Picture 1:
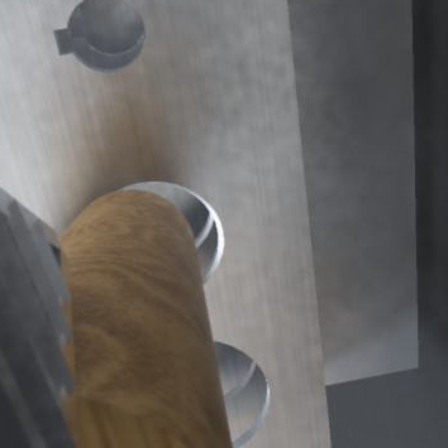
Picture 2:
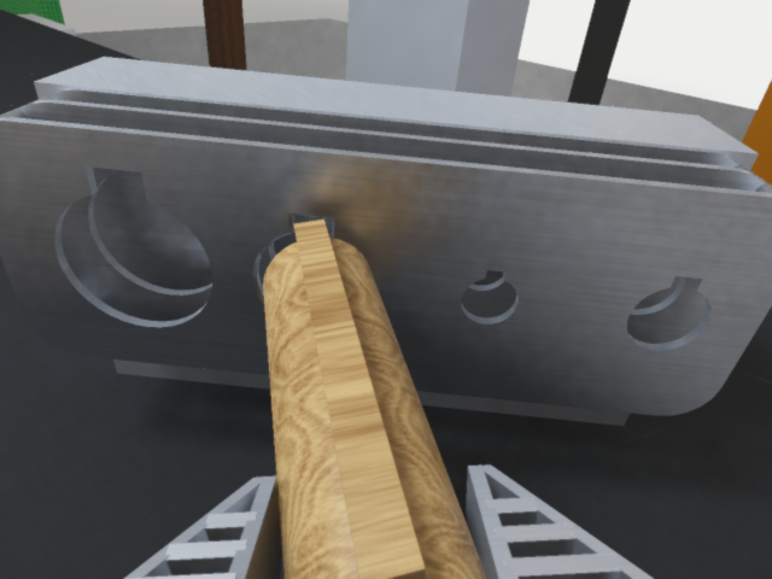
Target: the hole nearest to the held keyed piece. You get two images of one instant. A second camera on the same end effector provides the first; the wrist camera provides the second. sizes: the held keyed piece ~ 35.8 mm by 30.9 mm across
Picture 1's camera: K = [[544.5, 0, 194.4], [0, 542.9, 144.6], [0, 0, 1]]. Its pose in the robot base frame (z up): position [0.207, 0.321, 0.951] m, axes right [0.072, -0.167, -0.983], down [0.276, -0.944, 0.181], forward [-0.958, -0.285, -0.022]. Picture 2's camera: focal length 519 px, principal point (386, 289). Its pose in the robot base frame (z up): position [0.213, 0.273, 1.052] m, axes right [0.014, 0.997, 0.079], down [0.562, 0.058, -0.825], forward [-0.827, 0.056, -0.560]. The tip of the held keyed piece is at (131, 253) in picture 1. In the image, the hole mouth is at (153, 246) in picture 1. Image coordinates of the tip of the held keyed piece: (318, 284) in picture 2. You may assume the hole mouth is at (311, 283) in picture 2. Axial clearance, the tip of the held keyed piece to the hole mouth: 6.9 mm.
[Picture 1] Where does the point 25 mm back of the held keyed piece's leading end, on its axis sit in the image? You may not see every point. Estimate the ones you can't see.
(122, 287)

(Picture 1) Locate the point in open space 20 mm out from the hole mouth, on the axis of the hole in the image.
(154, 293)

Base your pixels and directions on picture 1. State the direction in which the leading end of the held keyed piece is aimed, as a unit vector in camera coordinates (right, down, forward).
[-0.04, -0.06, 1.00]

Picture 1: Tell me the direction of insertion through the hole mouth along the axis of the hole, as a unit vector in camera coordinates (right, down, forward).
[-0.09, -0.35, 0.93]

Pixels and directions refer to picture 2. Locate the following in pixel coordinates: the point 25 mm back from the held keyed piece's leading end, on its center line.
(330, 340)

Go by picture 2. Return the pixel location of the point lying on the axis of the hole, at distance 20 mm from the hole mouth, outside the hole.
(298, 324)

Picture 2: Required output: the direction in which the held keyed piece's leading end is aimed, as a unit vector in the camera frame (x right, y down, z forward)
[-0.23, -0.57, 0.79]

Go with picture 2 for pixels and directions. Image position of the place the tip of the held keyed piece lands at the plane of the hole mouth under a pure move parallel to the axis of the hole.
(322, 271)

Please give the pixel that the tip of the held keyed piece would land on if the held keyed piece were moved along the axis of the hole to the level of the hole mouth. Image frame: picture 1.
(132, 238)

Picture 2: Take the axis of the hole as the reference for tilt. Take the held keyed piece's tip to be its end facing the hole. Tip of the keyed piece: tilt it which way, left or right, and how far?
17° to the right

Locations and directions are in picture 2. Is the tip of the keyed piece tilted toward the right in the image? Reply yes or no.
no

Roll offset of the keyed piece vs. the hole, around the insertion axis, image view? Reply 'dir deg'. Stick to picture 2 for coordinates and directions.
ccw 7

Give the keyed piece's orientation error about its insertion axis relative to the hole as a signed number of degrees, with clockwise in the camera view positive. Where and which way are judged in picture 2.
-7°

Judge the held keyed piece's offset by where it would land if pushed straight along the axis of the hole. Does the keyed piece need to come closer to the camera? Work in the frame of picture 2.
No.

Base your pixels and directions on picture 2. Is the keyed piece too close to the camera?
Yes.

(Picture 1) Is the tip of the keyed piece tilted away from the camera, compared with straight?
Yes

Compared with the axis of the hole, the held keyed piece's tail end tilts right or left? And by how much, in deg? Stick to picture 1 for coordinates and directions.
3 degrees left
